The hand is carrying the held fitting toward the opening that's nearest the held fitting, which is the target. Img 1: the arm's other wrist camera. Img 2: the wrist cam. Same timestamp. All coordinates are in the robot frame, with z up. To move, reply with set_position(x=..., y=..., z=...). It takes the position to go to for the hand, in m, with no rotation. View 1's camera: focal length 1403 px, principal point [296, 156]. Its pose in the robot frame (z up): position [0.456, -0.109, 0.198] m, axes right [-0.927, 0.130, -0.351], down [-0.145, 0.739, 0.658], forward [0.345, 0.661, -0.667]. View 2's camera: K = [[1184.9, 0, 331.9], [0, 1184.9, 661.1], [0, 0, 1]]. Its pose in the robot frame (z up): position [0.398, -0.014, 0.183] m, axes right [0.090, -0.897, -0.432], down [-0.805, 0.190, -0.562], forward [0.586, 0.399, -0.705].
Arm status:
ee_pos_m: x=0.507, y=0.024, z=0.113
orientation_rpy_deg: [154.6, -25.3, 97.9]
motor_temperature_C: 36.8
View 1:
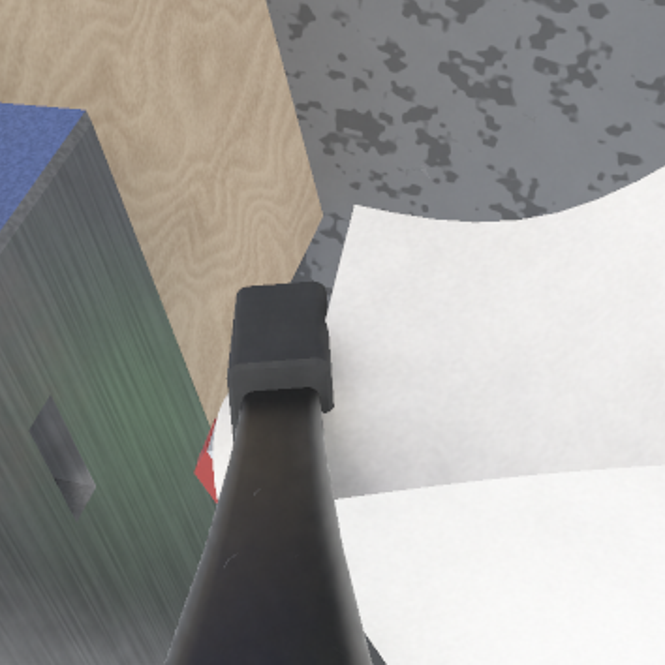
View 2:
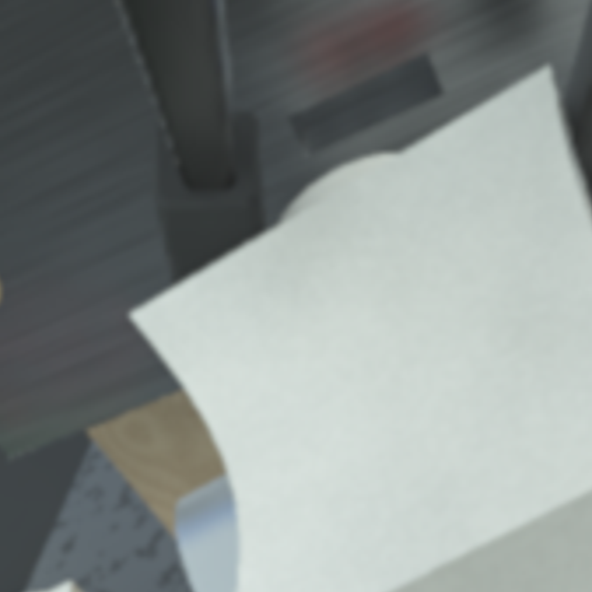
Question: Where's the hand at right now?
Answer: x=0.507, y=0.024, z=0.113
